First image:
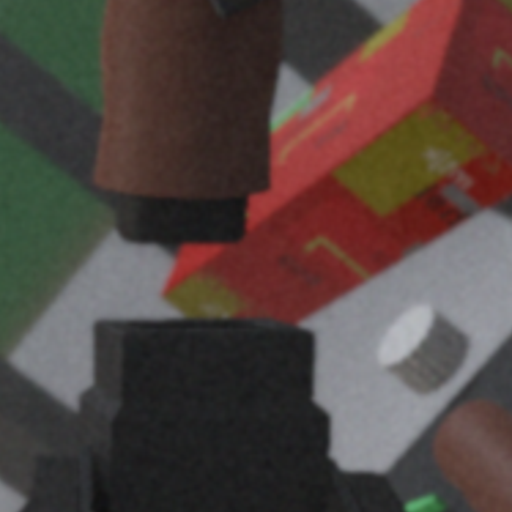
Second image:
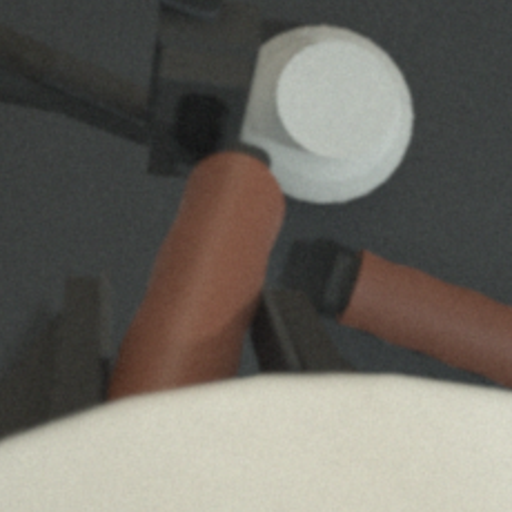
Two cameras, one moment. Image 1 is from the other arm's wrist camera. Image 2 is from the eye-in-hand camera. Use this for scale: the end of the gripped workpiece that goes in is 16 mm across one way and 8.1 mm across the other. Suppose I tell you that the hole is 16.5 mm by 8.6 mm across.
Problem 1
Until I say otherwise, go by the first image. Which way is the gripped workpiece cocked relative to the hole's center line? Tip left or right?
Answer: left
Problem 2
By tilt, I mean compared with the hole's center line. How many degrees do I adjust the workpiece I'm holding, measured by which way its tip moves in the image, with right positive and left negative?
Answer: 3°
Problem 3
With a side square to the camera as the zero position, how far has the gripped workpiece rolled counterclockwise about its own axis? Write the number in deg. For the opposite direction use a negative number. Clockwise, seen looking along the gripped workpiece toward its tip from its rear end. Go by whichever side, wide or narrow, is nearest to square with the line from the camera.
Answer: 17
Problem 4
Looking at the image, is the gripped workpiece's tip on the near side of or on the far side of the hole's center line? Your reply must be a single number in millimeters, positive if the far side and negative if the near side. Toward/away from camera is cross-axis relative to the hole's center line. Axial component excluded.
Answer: 7.4
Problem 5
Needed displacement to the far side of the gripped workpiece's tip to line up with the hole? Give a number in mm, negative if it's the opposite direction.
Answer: -7.4
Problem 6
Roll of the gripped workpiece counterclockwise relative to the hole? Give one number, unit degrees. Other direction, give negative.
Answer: 0
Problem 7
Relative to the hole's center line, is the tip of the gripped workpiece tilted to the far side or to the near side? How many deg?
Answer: far side, 12°
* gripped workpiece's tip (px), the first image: (179, 236)
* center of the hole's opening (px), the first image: (201, 324)
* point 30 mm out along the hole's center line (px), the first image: (206, 65)
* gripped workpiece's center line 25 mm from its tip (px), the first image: (194, 29)
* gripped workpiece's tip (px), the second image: (242, 178)
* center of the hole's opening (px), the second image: (196, 133)
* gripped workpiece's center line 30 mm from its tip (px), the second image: (194, 317)
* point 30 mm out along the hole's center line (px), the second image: (187, 268)
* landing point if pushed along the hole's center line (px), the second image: (242, 137)
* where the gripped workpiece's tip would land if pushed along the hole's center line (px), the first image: (178, 317)
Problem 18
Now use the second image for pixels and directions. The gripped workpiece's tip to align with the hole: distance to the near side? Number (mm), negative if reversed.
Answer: 0.4
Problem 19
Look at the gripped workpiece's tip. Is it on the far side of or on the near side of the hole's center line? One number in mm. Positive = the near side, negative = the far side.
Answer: -0.4
